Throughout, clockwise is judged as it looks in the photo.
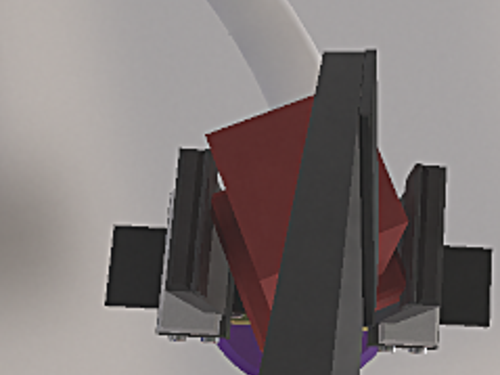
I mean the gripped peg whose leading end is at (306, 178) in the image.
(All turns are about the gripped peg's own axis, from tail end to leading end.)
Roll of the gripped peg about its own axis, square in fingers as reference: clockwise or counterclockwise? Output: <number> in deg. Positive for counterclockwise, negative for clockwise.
+25.2
